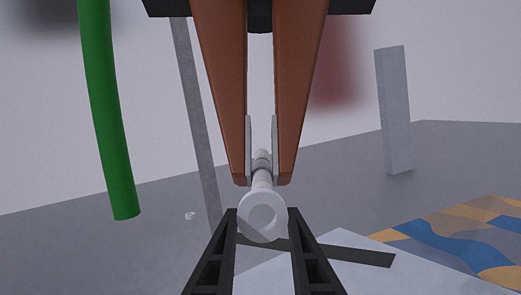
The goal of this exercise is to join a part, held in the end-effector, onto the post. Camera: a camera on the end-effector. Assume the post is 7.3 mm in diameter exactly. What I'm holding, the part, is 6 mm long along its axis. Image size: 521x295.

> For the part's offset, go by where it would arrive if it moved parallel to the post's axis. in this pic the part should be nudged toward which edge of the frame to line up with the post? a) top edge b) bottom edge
a

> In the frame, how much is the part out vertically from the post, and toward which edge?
3.7 mm, toward the bottom edge
